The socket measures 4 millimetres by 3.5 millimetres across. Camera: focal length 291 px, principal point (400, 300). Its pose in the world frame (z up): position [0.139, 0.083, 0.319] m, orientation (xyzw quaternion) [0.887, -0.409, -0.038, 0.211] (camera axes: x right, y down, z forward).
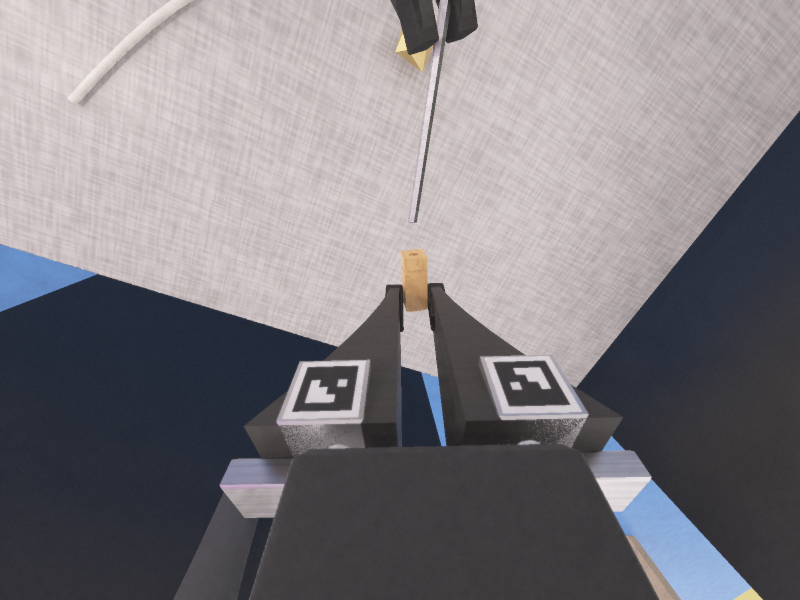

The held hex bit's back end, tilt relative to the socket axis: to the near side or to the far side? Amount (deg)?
far side, 8 degrees
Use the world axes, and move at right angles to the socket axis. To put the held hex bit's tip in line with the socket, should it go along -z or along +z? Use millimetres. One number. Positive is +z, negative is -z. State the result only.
-2.4
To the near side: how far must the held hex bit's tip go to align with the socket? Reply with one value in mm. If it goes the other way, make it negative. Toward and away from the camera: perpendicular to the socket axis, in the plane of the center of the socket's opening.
-2.4
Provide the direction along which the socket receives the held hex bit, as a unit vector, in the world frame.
[-0.70, -0.71, -0.09]
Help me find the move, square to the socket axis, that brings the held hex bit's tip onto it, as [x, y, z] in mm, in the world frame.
[0.5, -0.2, -2.4]
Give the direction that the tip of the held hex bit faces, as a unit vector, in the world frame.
[-0.83, -0.55, 0.02]
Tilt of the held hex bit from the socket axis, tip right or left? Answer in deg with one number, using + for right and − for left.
-10
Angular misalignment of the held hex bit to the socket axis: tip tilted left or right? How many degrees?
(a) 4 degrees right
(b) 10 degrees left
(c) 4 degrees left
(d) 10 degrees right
b
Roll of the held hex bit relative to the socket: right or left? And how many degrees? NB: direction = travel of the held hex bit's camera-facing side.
Can't tell exactly from this view: probably between 24 degrees left and 26 degrees right. I'd look again from closer, or from another side.
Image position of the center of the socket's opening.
(413, 253)
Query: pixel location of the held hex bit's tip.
(412, 222)
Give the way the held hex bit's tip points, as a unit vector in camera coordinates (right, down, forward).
[-0.14, 0.92, 0.37]
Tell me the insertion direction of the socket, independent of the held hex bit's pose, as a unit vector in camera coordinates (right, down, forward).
[0.05, 0.87, 0.49]
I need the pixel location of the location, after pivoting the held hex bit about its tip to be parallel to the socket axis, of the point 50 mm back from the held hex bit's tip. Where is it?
(407, 53)
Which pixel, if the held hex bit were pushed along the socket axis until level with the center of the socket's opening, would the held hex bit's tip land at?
(413, 255)
